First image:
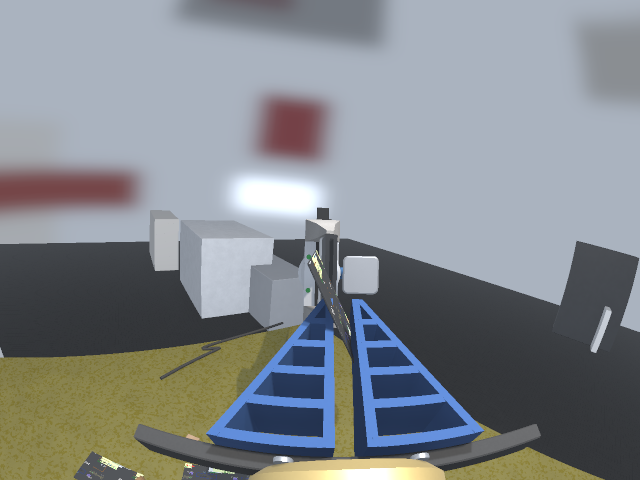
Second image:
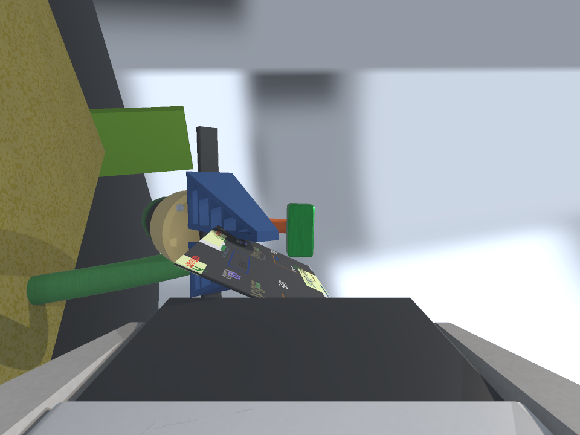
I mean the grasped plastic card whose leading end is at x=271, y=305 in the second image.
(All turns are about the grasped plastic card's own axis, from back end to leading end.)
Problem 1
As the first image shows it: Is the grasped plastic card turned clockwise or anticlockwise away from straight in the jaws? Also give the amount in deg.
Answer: 26° anticlockwise
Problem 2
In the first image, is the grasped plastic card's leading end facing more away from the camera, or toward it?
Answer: Away
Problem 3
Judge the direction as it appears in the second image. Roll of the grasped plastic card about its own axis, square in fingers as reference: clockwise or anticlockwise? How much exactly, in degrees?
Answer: 26° clockwise
